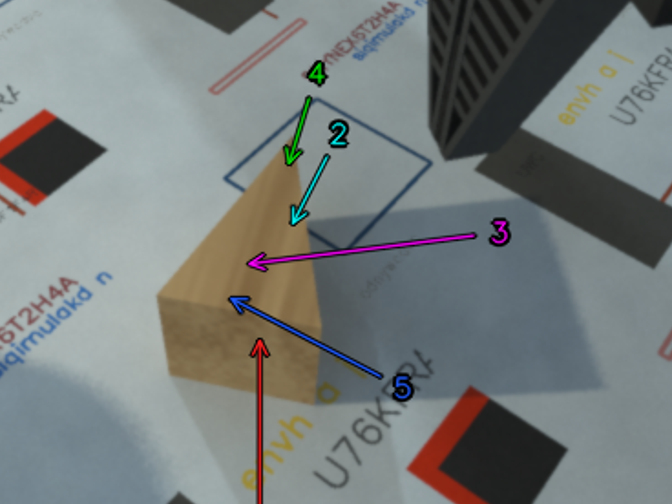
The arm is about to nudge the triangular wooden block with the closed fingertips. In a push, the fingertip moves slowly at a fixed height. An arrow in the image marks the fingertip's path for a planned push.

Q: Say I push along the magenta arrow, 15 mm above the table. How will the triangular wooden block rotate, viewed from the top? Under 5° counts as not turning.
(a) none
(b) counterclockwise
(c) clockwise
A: b
